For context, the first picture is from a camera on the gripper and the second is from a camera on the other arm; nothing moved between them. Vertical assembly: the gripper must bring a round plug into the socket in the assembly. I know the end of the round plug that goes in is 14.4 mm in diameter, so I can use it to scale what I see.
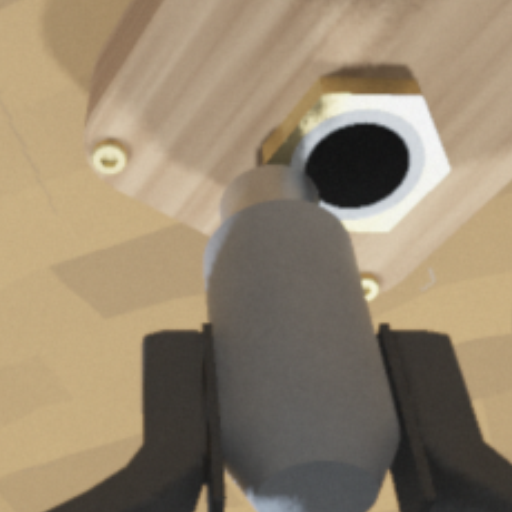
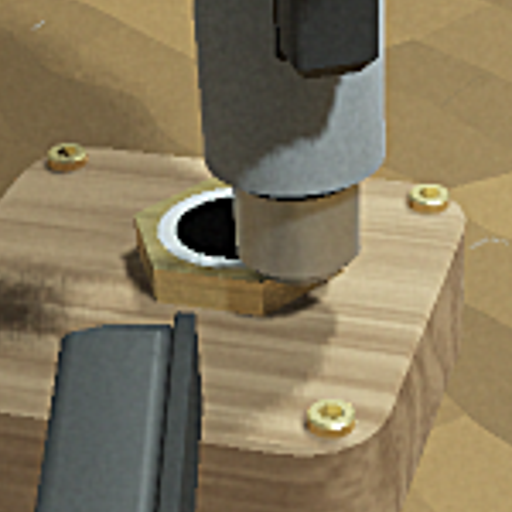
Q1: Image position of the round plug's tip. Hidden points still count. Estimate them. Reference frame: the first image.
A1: [267, 196]
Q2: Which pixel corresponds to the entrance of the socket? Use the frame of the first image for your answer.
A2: [357, 167]
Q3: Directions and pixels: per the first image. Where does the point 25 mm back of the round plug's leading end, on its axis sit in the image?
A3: [286, 315]
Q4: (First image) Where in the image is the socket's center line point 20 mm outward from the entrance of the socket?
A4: [376, 257]
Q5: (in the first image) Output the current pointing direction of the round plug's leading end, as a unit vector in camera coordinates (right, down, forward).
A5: [0.00, -0.72, 0.69]
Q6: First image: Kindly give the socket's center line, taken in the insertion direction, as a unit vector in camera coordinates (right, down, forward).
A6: [0.04, -0.72, 0.69]
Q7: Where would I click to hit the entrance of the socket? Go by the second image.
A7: [237, 226]
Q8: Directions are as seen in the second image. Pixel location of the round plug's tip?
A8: [299, 263]
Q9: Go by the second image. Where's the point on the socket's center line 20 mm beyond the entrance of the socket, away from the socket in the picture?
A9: [228, 76]
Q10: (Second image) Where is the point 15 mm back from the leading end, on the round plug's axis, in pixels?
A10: [294, 146]
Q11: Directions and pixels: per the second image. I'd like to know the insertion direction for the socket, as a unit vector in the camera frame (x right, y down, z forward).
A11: [0.02, 0.82, 0.58]
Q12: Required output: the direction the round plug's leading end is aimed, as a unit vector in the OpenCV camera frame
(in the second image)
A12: [0.03, 0.84, 0.55]
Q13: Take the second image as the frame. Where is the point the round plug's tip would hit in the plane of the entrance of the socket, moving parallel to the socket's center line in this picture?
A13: [299, 272]
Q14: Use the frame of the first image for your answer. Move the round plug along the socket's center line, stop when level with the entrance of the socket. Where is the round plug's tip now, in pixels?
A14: [266, 191]
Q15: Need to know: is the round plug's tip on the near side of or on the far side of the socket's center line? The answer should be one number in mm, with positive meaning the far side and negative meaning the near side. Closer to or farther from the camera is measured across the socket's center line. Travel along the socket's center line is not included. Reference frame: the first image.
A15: +1
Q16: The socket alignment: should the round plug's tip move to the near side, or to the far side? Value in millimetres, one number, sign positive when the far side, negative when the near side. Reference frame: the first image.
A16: -1
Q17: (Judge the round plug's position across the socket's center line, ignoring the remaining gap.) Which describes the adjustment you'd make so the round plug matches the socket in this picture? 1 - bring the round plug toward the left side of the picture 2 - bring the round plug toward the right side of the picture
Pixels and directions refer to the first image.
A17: 2
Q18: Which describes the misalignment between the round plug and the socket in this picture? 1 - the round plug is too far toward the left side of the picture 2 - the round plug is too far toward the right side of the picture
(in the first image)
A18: 1
